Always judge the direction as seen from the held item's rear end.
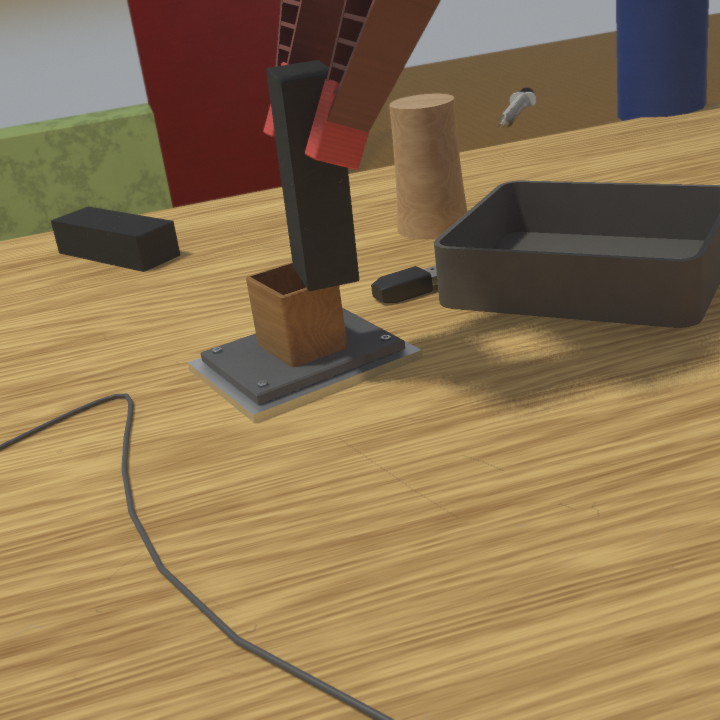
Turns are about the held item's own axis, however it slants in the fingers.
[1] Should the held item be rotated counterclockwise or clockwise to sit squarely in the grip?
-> Counterclockwise

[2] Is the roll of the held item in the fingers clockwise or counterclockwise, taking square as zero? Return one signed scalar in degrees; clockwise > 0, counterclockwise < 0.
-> 11
